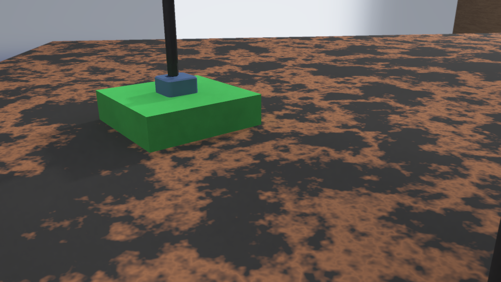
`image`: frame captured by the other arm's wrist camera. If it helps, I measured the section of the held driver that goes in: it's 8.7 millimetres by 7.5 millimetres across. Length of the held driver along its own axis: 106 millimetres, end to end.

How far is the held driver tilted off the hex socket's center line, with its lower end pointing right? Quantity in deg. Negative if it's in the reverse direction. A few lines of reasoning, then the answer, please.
Lower end at (173, 75)
50 mm back along its center line: (168, 7)
If it were straight, that would be at (168, 7)
The difference has a component of 0.0 px left
At about 1.4 px/mm, that's 0.0 / 1.4 = 0.0 mm
Its rear end leans asin(0.0 / 50) = 0° that way
Answer: 0
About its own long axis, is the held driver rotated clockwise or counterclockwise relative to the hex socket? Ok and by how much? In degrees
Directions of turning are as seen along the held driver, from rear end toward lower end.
Hard to tell from this view: probably between 15° clockwise and 26° counterclockwise. A closer look or another angle would help.
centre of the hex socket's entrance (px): (170, 76)
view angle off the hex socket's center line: 79°
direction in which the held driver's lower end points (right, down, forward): [0.00, 0.94, 0.35]
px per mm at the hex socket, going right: 1.3
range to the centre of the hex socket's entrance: 33.6 cm
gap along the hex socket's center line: 1.6 mm
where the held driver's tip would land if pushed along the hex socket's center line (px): (173, 77)
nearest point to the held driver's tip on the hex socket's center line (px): (170, 74)
